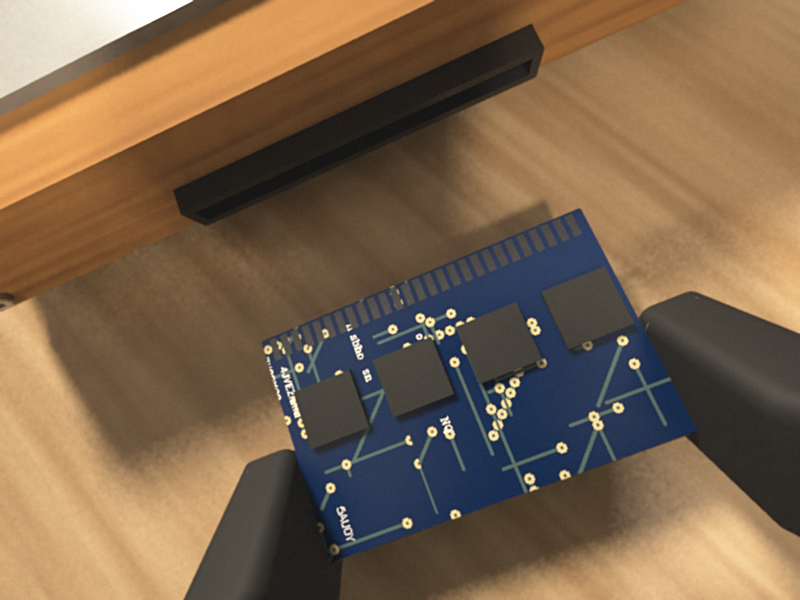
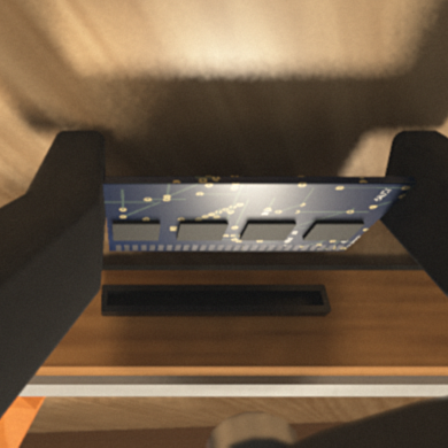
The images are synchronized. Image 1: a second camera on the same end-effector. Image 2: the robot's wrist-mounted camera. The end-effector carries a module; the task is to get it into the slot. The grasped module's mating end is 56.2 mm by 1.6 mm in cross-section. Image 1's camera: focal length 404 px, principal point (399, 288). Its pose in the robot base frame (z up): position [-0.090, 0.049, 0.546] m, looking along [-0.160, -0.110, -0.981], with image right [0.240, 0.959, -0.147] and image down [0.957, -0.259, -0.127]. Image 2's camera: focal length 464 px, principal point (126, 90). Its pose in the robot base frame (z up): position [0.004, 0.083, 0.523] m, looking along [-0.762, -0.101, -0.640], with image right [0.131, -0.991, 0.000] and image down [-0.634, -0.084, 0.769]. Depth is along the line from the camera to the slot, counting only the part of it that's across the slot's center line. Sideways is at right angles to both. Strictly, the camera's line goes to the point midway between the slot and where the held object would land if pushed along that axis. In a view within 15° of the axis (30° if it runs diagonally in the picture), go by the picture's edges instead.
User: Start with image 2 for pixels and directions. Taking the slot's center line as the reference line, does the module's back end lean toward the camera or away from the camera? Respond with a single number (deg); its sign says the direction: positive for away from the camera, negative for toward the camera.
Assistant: -2
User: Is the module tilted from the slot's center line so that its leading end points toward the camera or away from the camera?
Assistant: Away
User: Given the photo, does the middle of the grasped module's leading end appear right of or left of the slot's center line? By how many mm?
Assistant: Left, 2.6 mm
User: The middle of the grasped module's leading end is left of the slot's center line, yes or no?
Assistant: Yes
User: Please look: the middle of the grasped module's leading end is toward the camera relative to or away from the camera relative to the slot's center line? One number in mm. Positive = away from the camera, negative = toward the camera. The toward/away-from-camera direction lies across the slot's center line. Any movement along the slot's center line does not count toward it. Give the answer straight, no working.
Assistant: 4.3
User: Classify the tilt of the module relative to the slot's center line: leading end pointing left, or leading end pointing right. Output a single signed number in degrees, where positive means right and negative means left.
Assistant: -1
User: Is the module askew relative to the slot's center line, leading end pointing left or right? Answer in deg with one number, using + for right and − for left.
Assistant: -1
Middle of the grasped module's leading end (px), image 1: (415, 277)
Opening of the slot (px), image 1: (359, 144)
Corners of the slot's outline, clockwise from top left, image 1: (194, 213), (533, 58), (528, 75), (208, 220)
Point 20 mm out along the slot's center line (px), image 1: (404, 255)
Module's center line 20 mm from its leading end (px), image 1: (463, 394)
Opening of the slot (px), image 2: (214, 297)
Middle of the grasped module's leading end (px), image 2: (226, 247)
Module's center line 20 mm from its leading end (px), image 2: (242, 214)
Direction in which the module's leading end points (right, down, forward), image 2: [0.00, 0.61, 0.79]
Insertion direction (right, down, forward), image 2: [0.00, 0.64, 0.77]
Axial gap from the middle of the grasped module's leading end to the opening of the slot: 22.8 mm
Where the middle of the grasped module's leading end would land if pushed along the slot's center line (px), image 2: (212, 278)
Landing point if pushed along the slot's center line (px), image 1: (366, 158)
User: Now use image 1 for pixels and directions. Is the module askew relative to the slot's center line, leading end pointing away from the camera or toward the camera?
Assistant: Away
